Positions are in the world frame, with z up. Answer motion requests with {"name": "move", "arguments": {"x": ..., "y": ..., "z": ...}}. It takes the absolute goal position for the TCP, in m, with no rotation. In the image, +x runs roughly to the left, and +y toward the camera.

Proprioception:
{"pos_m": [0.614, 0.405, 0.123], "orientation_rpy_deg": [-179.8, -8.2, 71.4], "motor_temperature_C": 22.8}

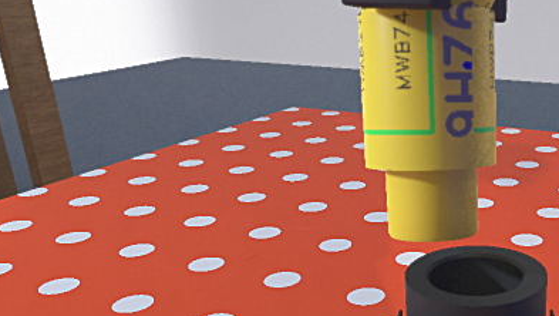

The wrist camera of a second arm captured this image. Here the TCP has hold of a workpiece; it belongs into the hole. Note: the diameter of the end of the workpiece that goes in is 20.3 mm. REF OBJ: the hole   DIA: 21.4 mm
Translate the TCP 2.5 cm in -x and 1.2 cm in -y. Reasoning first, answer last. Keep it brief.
Now at [0.614, 0.405, 0.123]
Move by [-0.025, -0.012, 0.000]
x: 0.614 - 0.025 = 0.589
y: 0.405 - 0.012 = 0.393
z: 0.123 + 0.000 = 0.123
=> {"name": "move", "arguments": {"x": 0.589, "y": 0.393, "z": 0.123}}
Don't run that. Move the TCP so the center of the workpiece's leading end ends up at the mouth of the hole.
{"name": "move", "arguments": {"x": 0.604, "y": 0.409, "z": 0.115}}
